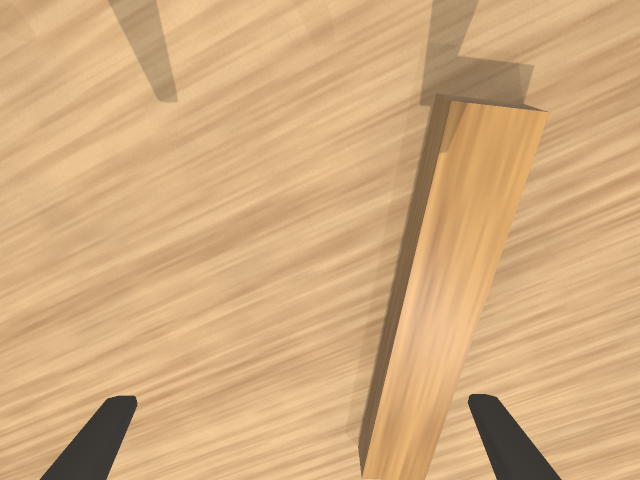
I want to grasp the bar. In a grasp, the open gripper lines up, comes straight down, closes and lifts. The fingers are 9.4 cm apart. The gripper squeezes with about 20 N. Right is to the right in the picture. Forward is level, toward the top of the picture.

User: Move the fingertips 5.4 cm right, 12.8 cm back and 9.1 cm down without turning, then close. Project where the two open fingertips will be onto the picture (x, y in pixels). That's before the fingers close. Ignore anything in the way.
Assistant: (321, 436) and (474, 435)

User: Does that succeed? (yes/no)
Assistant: yes

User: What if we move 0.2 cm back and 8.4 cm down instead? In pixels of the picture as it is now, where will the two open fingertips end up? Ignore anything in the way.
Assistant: (204, 262) and (407, 263)

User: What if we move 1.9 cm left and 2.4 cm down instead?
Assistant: (104, 346) and (387, 345)

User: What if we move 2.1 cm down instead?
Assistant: (160, 350) and (446, 349)

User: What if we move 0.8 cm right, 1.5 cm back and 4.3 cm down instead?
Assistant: (205, 342) and (445, 342)

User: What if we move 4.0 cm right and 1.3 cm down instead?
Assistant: (283, 365) and (580, 364)

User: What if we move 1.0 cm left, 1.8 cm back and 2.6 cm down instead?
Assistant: (144, 381) and (408, 380)

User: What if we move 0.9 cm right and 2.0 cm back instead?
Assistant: (179, 448) and (487, 445)

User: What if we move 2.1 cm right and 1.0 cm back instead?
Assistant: (215, 423) and (533, 422)
